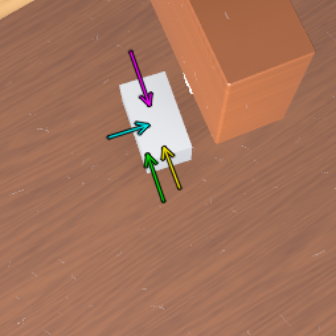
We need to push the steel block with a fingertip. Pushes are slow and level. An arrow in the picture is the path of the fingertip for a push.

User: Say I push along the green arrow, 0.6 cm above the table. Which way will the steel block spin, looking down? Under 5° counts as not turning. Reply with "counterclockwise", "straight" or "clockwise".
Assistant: clockwise
